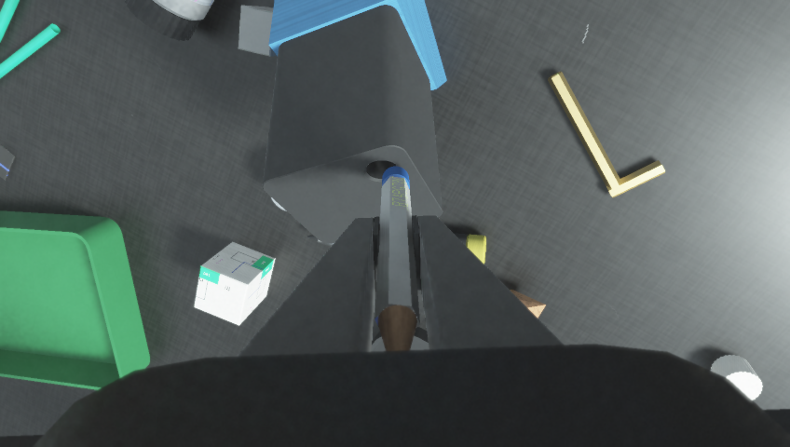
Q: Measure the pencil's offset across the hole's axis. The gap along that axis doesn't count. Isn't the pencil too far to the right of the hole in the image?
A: Yes

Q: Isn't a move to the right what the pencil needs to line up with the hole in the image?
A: No

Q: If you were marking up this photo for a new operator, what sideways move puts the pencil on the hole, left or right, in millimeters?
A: Left, 4.5 mm

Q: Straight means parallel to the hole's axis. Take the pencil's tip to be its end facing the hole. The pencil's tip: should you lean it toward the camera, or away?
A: toward

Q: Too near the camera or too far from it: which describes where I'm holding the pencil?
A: Too near the camera.

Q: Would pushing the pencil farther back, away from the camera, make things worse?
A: No
